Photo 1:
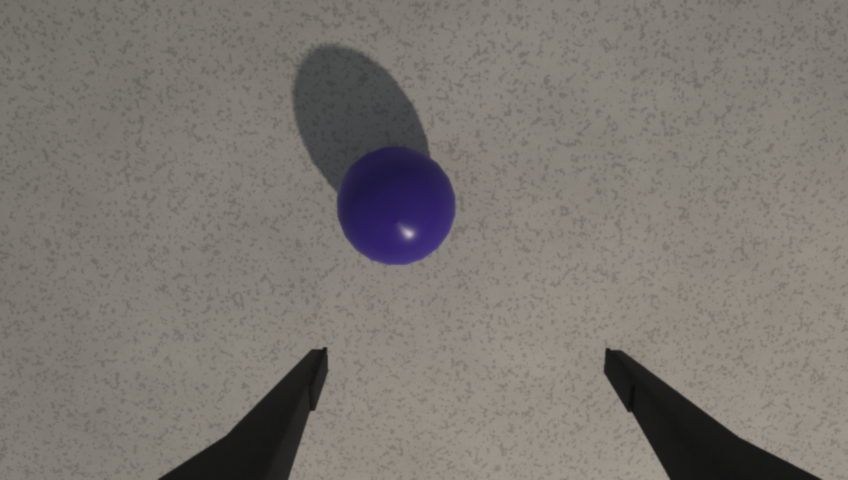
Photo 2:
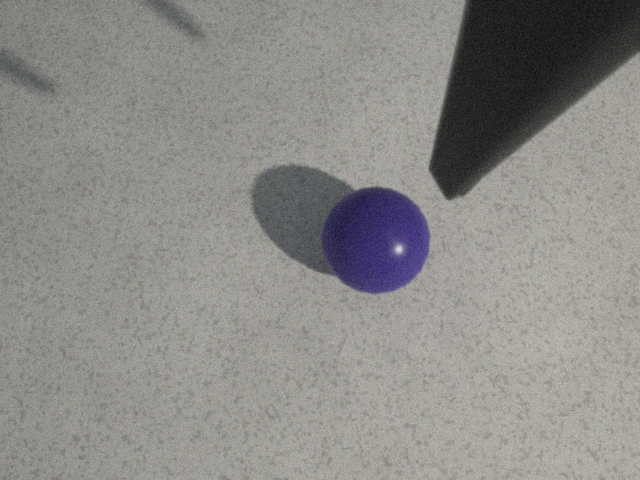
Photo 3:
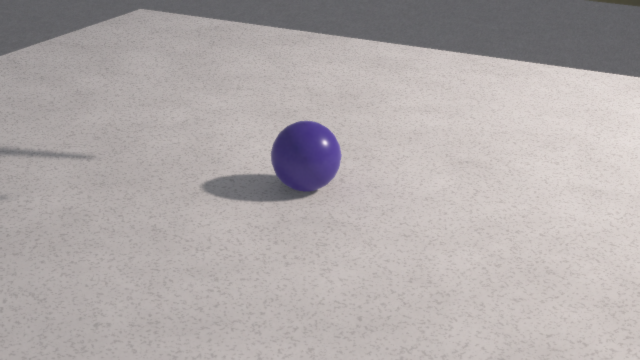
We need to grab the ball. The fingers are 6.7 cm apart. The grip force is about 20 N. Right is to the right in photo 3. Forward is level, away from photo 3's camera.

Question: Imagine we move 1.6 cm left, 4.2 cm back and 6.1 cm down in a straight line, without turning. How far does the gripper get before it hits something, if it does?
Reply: All the way
